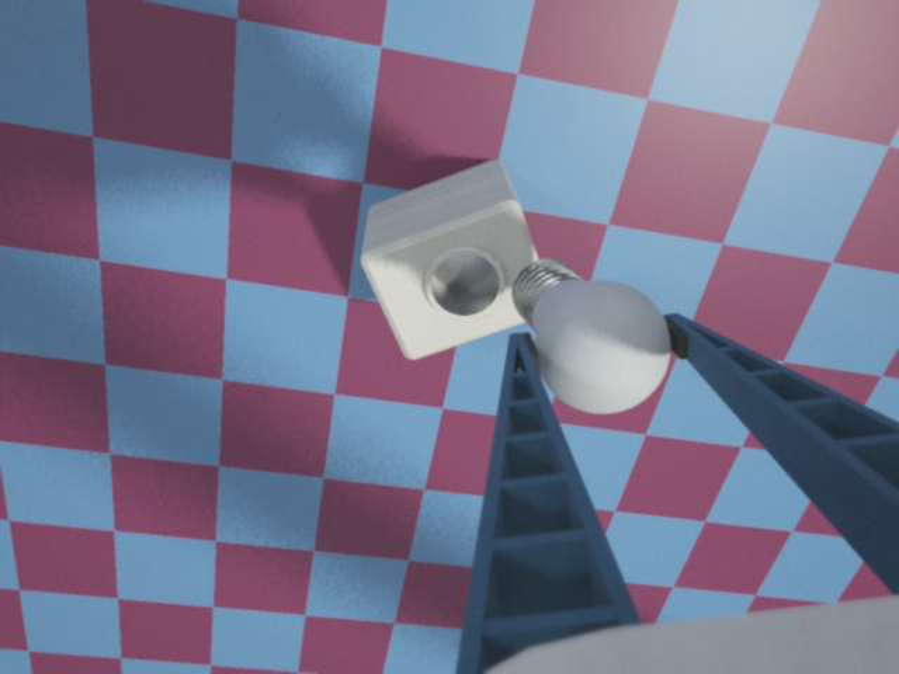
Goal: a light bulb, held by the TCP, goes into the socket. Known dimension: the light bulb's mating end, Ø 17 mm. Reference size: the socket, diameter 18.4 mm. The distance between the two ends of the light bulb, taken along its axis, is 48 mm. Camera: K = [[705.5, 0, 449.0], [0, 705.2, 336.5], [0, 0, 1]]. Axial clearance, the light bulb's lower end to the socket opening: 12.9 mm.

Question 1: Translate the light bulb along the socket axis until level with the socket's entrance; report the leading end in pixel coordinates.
[534, 268]
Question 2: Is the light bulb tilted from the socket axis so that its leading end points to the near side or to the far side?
far side
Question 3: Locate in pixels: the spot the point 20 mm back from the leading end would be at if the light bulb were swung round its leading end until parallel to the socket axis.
[556, 327]
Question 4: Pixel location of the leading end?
[541, 289]
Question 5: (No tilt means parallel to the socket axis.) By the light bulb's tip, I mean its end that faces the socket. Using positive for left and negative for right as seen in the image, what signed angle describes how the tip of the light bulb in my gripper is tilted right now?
12°
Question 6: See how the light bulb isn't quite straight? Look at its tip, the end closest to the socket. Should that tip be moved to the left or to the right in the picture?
Right
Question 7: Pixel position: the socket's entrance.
[465, 285]
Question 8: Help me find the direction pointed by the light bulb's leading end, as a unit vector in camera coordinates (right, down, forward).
[-0.23, -0.40, 0.89]
